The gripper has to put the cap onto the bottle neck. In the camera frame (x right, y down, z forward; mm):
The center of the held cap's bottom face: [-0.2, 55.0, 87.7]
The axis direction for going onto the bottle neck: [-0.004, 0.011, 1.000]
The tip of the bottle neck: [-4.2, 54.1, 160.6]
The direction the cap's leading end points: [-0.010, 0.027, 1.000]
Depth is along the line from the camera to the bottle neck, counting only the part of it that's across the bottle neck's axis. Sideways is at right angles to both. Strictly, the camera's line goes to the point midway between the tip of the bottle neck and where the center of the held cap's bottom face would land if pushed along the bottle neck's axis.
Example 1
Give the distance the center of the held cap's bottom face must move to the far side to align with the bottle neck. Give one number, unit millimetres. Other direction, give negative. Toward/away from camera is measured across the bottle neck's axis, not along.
-1.6
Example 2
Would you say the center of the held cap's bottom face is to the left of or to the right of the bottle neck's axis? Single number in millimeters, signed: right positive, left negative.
3.8
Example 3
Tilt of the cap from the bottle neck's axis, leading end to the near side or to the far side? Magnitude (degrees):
1° to the far side
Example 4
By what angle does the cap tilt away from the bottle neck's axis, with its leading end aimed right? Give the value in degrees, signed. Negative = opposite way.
0
